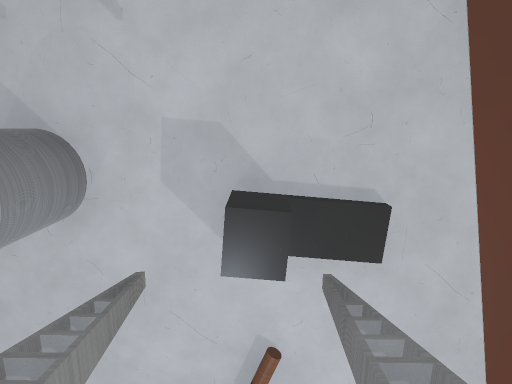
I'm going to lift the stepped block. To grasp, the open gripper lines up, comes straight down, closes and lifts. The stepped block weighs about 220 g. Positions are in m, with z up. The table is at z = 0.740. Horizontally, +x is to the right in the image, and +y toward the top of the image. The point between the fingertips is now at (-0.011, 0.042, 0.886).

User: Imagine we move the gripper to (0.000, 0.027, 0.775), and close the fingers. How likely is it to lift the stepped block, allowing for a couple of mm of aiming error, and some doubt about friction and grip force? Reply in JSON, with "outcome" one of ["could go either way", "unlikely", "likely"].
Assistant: {"outcome": "likely"}

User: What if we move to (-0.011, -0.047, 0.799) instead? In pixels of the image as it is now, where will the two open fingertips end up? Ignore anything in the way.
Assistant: (192, 328) and (295, 329)
